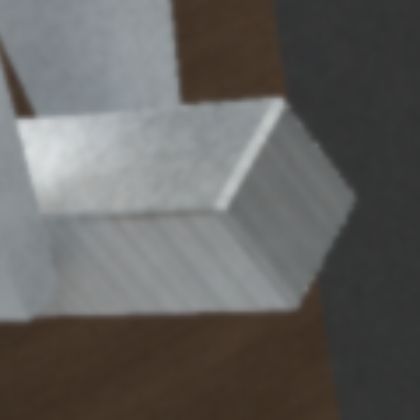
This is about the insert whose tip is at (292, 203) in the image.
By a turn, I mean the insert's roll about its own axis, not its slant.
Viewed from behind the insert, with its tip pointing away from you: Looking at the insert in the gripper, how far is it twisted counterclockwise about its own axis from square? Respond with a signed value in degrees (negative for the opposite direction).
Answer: -21.1
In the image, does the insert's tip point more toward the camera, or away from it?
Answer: toward
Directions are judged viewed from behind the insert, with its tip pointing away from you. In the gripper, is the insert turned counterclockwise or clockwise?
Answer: clockwise
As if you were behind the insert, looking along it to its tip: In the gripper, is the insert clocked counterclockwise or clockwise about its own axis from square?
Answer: clockwise
